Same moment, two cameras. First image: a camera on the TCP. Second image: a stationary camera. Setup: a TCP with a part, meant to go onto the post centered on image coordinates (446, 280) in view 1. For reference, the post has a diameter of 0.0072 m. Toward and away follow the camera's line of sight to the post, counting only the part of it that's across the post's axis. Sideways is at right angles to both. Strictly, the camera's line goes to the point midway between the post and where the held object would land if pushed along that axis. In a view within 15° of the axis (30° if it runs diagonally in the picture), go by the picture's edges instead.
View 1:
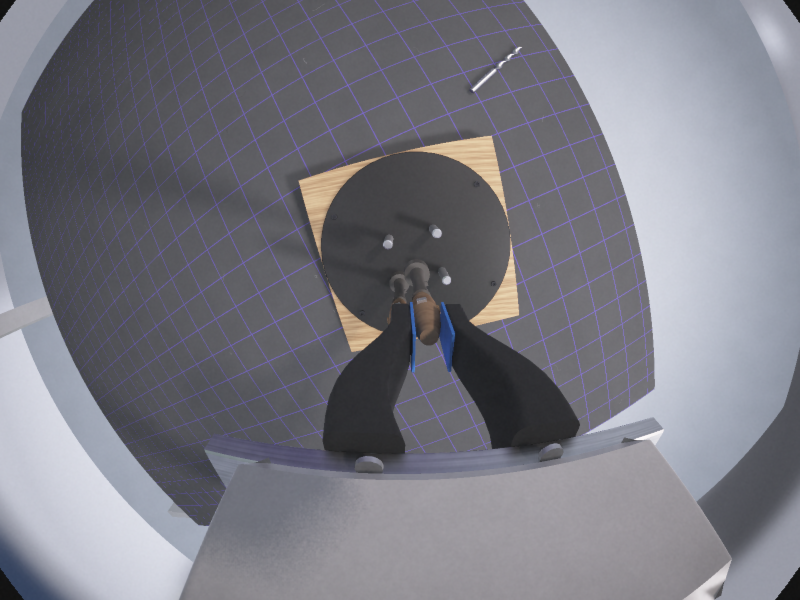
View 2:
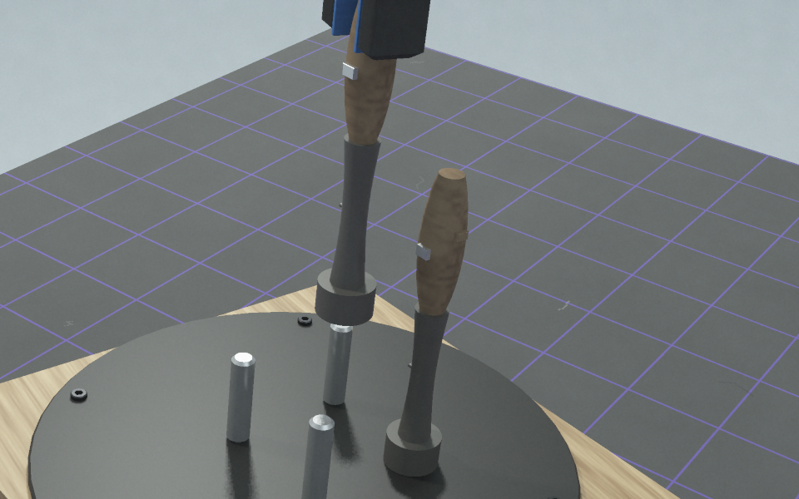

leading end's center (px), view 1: (416, 270)
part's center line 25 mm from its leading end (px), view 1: (418, 281)
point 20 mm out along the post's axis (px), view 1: (450, 289)
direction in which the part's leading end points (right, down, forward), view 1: [0.00, -0.34, 0.94]
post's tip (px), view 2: (342, 323)
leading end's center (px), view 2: (343, 311)
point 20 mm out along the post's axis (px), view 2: (348, 268)
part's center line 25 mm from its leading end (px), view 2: (352, 234)
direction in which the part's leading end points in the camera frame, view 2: [-0.11, 0.88, 0.46]
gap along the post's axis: 21 mm
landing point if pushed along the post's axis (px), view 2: (337, 373)
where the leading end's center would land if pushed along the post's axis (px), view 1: (414, 263)
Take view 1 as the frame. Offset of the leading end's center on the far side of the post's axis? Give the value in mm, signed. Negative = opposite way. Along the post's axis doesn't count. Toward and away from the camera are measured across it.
-22
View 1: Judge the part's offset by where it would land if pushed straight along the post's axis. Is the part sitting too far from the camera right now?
No
